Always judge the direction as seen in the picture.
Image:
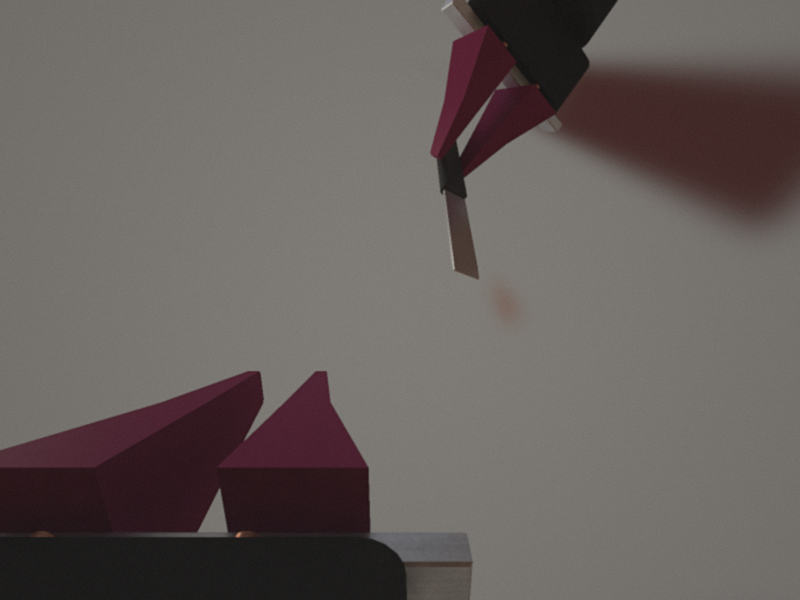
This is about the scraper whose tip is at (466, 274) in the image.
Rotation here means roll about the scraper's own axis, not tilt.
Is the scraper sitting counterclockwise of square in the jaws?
yes

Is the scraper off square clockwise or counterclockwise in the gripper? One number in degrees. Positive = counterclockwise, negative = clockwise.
+12
